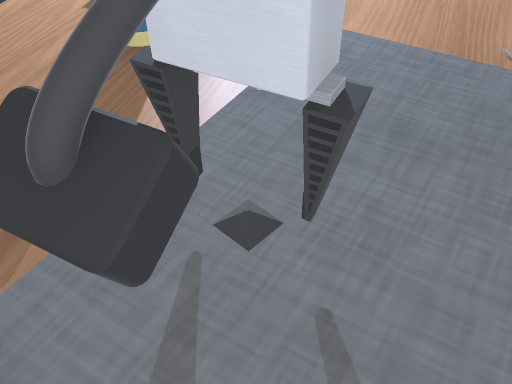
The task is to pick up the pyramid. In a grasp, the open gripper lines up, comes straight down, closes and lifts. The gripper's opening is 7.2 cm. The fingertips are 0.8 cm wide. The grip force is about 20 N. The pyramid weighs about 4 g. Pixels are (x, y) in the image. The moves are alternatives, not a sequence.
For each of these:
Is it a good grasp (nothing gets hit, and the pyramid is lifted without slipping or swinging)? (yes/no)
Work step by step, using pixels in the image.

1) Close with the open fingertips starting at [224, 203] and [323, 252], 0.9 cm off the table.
Way in: clear.
The fingers overlap it by 0.4 cm from their tips.
They meet a corner or a slope.
That's too steep for friction to hold.
Answer: no

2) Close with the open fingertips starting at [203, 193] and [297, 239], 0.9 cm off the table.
Way in: clear.
The fingers overlap it by 0.3 cm from their tips.
They meet a corner or a slope.
That's too steep for friction to hold.
Answer: no
